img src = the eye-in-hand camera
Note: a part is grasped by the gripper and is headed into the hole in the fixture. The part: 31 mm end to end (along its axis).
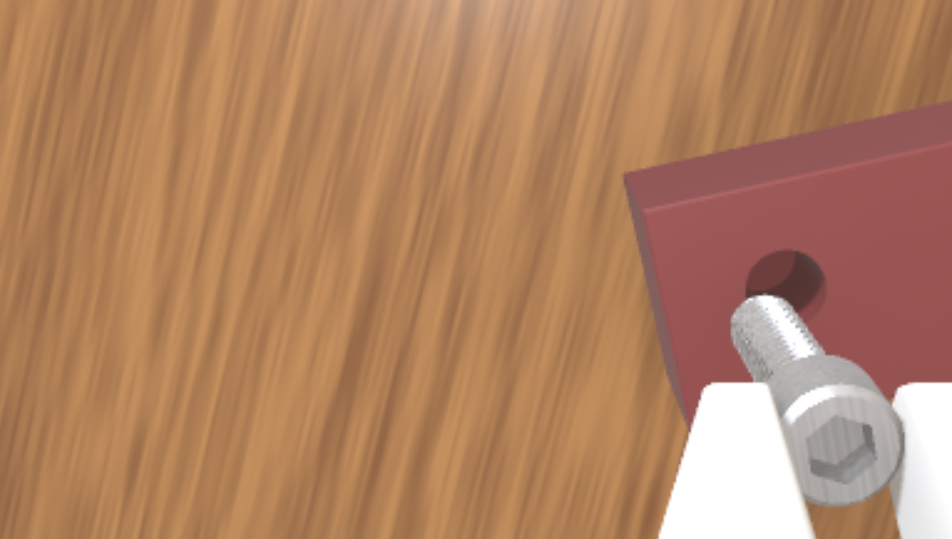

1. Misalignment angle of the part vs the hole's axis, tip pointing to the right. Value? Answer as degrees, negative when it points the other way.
-2

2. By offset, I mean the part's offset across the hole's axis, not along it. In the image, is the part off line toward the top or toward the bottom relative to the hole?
Toward the bottom

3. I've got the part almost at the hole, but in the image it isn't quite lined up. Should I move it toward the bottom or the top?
top

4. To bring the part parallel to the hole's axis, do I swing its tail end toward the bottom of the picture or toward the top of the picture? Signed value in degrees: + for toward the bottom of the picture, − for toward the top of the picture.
-4

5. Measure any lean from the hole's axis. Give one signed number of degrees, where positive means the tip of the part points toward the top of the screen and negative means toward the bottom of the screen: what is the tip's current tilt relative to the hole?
4

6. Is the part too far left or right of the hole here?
left

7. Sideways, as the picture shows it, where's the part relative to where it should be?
Too far left

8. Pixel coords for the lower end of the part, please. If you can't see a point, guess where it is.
(763, 325)

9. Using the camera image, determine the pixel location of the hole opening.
(786, 289)

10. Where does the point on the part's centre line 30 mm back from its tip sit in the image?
(838, 444)

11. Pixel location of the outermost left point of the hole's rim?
(745, 288)

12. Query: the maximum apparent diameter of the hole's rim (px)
82 px

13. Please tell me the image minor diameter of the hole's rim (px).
78 px

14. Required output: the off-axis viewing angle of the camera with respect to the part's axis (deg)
25°

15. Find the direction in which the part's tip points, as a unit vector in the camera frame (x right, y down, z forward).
[0.00, -0.19, 0.98]

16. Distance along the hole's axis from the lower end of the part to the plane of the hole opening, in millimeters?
2 mm

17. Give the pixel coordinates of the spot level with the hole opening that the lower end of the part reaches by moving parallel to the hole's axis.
(759, 320)
